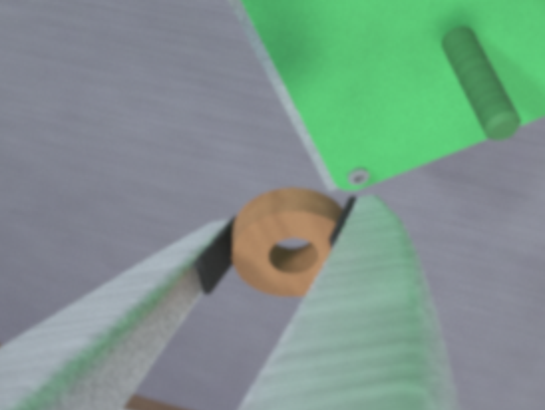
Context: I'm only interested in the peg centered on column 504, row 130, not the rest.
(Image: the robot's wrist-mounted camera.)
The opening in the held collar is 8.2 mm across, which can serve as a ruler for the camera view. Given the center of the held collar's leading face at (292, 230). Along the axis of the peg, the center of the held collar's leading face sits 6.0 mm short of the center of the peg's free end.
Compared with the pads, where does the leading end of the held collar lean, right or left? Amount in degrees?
left, 7°
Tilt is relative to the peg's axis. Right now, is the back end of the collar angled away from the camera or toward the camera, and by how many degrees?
Toward the camera, 13 degrees
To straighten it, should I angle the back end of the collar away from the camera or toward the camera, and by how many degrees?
Away from the camera, 13 degrees
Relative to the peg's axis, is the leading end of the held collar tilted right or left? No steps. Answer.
right
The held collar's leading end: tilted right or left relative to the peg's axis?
right
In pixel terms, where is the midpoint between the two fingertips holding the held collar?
(298, 221)
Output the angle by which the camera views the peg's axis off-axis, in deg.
52°
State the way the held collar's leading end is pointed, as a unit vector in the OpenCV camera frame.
[-0.19, -0.65, 0.74]
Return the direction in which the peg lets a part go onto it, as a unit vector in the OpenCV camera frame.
[-0.35, -0.74, 0.57]
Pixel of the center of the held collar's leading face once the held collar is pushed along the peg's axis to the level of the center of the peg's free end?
(284, 204)
